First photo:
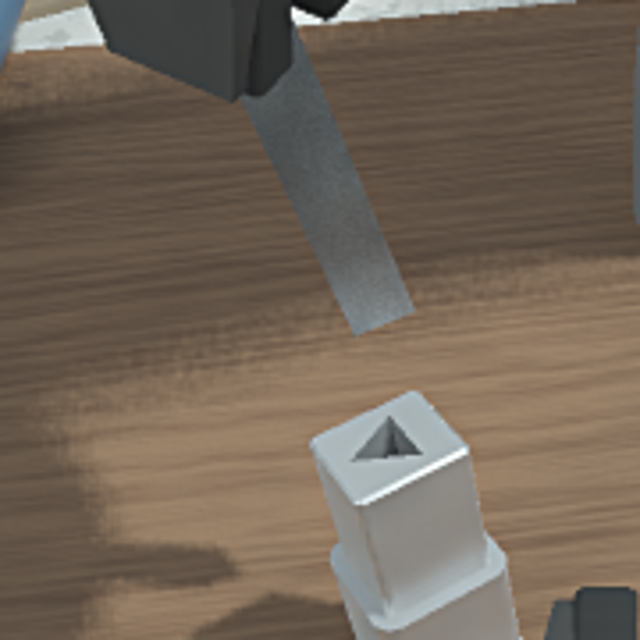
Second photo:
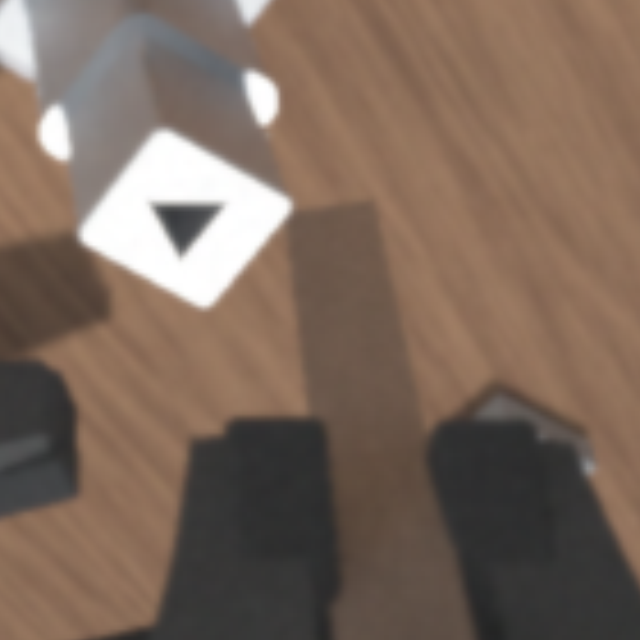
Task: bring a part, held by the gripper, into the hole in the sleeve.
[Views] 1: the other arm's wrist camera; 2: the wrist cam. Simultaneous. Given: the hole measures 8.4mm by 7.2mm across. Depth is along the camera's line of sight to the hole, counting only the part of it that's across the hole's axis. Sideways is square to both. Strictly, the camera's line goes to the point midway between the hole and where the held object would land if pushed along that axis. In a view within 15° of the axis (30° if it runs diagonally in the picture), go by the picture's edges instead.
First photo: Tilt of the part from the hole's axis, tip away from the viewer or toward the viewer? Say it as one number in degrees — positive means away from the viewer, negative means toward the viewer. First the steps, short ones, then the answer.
If it were straight, the part would be seen about 54° from end-on
It's seen about 52° from end-on
Its back end leans 54 - 52 = 2° toward the viewer, so its tip points away from the viewer
Answer: +2

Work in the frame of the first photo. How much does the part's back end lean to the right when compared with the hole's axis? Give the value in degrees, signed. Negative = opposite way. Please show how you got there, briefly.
Tip at (381, 312)
20 mm back along its center line: (317, 171)
If it were straight, that would be at (344, 158)
The difference has a component of 29.3 px to the left
At about 9.7 px/mm, that's 29.3 / 9.7 = 3.0 mm
Its back end leans asin(3.0 / 20) = 9° that way, so its tip points to the right
Answer: -9

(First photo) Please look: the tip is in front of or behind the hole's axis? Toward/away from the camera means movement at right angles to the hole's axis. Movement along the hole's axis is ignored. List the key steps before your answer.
The first photo: tip at (381, 312), hole at (387, 443)
The second photo: tip at (331, 228), hole at (185, 221)
Let g be the gap along the axis, d the offset away from the first photo's camera, and s the offset to the right in the first photo
s ≈ 2.9 mm
In the first photo it looks 14.8 mm out along the axis: 0.74 g + 0.67 d - 0.01 s = 14.8
In the second photo it looks 11.6 mm across the axis (right is positive): 0.92 d + 0.39 s = 11.6
Solving: g = 9.7 mm, d = 11.4 mm
Answer: Behind

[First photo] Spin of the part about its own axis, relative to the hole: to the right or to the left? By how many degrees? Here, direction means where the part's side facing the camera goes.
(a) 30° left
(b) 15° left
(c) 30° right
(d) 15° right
d
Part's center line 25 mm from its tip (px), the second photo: (357, 380)
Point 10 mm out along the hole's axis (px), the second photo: (200, 281)
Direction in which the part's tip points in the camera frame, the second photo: [0.13, -0.44, 0.89]
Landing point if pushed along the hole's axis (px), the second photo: (309, 172)
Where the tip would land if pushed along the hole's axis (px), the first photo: (396, 376)

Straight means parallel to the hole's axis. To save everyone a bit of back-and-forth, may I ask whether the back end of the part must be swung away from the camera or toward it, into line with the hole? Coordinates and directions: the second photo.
Away

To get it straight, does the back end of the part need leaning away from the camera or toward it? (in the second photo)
Away from the camera

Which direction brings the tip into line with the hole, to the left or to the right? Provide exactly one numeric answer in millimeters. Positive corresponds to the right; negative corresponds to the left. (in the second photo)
-11.7

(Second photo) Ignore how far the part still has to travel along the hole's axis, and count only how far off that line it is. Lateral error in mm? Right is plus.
11.7 mm
